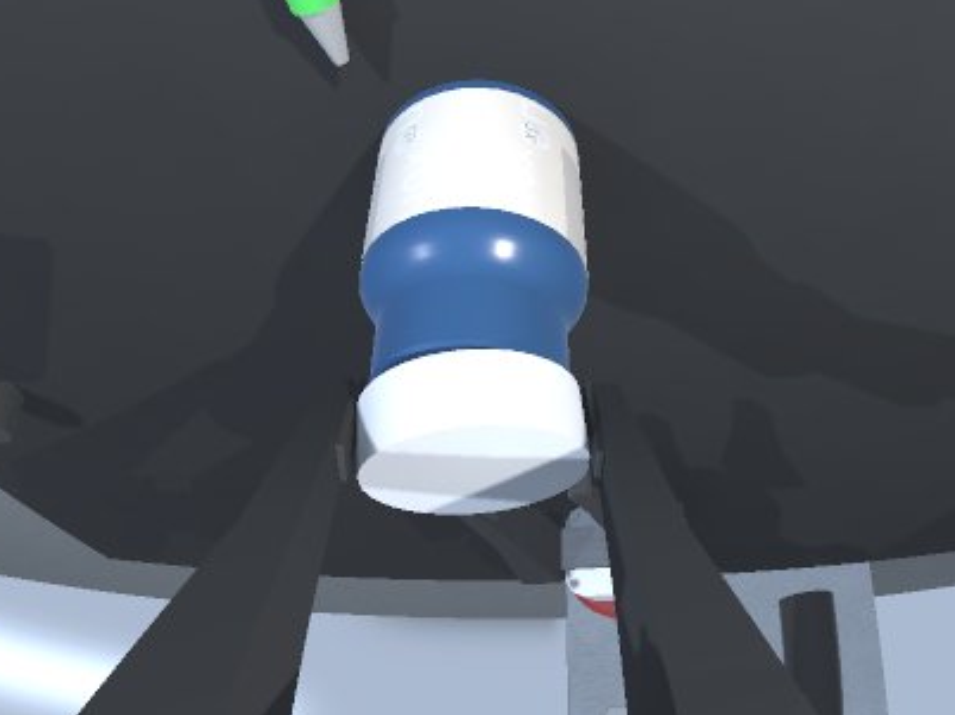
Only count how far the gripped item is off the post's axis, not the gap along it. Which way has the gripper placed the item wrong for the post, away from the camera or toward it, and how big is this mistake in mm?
Toward the camera, 2 mm.
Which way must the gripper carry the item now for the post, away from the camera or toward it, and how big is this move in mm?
Away from the camera, 2 mm.
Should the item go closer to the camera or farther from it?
Farther
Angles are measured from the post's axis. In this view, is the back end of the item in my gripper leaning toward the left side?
No
